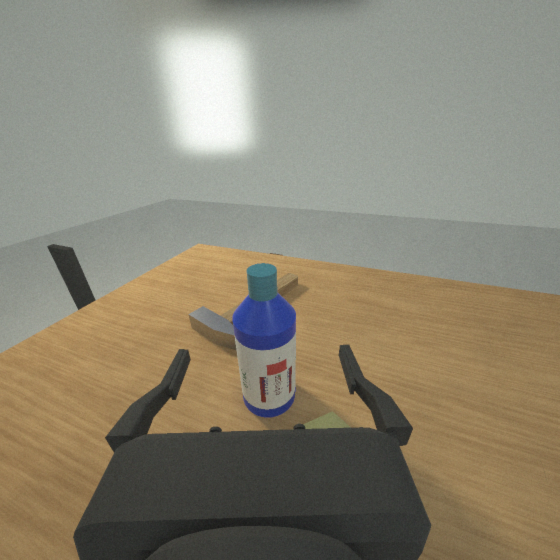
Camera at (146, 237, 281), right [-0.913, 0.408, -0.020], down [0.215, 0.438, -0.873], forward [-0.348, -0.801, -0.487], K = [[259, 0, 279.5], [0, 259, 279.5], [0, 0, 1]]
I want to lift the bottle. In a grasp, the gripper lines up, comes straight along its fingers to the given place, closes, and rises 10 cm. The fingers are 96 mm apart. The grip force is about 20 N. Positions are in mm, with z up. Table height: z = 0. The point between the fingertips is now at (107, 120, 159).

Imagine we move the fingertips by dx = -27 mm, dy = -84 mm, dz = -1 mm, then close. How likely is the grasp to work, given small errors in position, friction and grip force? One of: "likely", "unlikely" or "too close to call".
too close to call

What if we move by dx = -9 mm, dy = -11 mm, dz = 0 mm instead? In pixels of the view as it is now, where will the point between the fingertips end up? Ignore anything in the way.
(271, 337)

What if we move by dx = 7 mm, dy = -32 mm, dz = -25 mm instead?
(242, 351)
